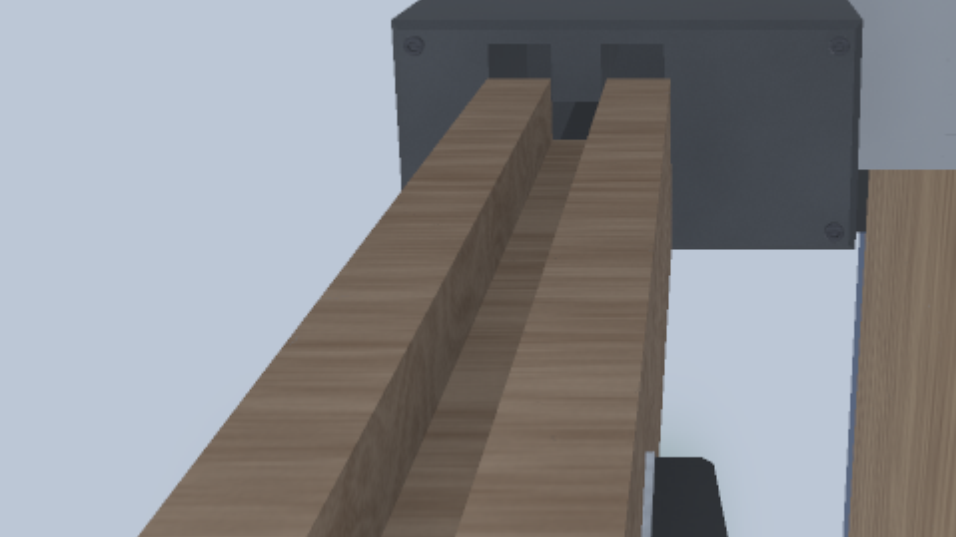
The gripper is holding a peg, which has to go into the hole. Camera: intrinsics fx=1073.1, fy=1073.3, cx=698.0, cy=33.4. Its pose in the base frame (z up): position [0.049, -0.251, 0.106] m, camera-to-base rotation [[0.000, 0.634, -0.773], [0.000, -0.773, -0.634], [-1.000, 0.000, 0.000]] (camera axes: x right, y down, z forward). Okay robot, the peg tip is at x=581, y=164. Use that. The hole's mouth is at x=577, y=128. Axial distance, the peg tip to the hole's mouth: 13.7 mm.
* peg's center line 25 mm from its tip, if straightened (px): x=567, y=207
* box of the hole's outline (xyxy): [488, 43, 665, 210]
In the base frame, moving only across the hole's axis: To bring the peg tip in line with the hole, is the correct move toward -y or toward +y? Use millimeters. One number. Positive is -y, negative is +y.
-3.6
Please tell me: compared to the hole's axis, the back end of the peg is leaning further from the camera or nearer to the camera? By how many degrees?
0°
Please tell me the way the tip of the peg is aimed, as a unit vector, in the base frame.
[-0.89, -0.46, 0.00]
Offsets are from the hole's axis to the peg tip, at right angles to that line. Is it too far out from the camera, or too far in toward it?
Too far out from the camera, 3.1 mm.
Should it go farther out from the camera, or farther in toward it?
Farther in toward the camera, 3.1 mm.
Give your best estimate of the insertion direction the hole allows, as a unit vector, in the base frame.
[-0.89, -0.46, 0.00]
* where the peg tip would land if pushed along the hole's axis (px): x=587, y=145
